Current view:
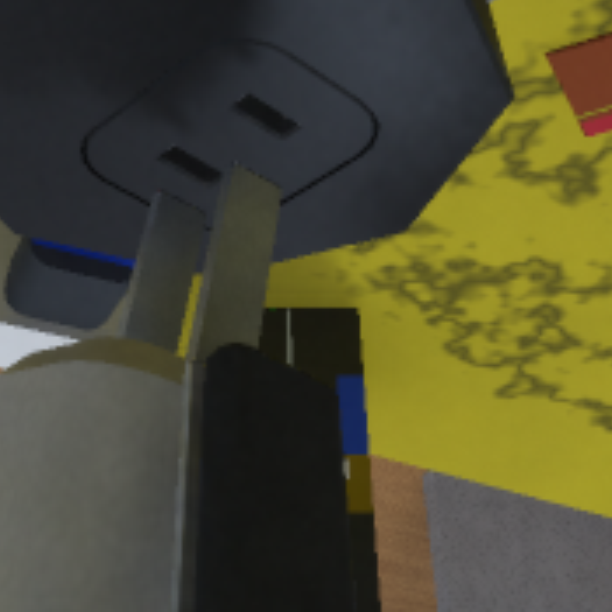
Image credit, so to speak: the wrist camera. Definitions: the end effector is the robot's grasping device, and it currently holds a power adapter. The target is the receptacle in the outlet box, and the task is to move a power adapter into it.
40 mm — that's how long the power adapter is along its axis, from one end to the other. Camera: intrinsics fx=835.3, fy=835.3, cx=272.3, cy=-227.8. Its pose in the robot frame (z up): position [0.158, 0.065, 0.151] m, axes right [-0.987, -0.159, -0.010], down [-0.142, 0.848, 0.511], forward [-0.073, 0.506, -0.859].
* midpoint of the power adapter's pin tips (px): (216, 188)
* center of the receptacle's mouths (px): (227, 143)
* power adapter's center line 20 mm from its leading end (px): (166, 421)
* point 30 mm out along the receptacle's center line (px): (207, 461)
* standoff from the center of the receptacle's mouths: 7.8 mm
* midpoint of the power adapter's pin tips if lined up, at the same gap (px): (223, 208)
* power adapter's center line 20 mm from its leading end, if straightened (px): (199, 411)

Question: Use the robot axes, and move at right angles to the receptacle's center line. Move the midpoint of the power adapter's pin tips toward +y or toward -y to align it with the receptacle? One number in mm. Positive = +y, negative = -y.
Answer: 3.4

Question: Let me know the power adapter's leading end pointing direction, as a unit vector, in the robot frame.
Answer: [-0.12, -0.19, -0.97]

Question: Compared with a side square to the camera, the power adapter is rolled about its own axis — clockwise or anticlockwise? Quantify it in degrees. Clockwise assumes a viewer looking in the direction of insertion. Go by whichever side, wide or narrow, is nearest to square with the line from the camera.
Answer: 33° clockwise

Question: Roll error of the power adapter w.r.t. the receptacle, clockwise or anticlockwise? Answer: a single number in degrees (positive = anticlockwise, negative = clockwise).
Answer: 2

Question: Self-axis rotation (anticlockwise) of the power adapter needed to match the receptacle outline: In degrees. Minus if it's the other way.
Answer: -2

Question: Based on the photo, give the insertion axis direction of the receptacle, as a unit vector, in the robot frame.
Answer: [0.00, 0.00, -1.00]

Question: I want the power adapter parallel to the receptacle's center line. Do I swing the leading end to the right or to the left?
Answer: left

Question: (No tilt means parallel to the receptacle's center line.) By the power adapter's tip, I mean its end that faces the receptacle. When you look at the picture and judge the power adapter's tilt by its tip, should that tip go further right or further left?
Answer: The tip should go further left.

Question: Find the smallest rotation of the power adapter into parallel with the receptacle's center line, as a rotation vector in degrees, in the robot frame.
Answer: [11, -7, 0]

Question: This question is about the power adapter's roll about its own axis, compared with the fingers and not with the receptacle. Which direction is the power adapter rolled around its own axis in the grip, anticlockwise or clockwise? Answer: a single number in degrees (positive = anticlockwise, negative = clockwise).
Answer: 2

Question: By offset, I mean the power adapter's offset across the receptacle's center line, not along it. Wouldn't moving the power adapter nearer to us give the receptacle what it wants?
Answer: No

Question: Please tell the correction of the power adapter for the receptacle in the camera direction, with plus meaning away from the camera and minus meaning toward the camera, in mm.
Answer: +3.5 mm

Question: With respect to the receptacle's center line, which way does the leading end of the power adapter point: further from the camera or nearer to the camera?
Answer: nearer

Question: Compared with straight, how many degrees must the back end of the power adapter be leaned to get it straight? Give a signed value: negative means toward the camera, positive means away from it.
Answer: -10°

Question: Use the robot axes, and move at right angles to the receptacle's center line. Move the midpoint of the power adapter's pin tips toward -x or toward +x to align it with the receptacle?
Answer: -x
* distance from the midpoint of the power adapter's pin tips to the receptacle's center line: 3.6 mm
